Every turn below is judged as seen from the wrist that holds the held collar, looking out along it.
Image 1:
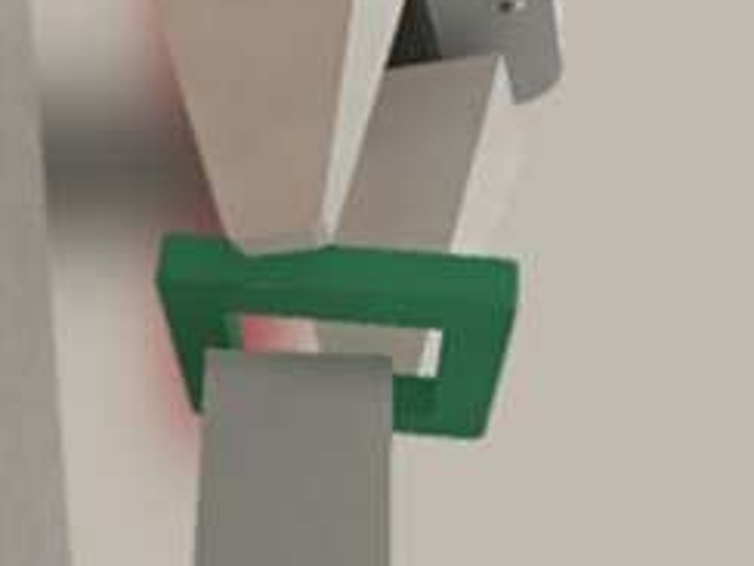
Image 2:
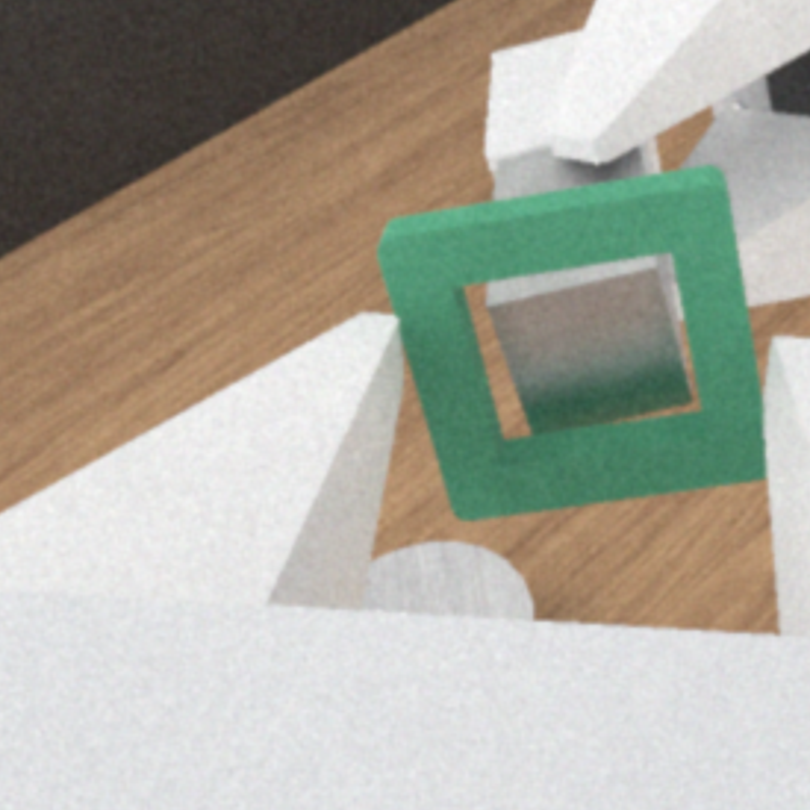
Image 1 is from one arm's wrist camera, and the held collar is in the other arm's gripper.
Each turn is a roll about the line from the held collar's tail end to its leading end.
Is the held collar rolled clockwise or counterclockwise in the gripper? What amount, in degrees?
counterclockwise, 13.8 degrees
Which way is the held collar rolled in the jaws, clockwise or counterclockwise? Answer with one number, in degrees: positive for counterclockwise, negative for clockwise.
13.8
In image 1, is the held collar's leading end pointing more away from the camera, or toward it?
toward
